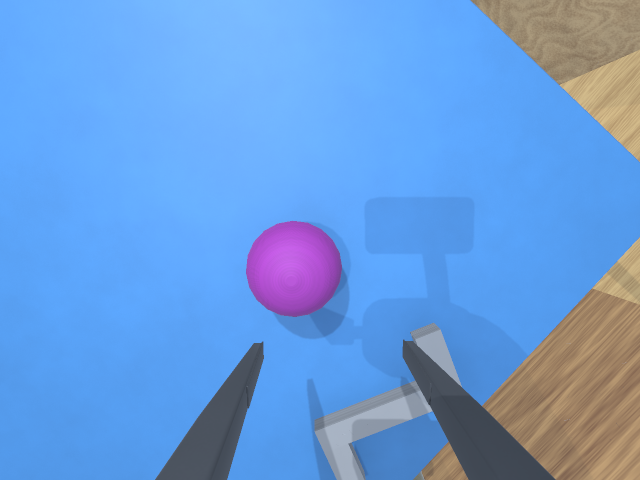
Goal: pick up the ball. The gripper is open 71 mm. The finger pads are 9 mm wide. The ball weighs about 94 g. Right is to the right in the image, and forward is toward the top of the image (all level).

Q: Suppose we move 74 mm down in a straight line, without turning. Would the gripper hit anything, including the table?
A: Yes.
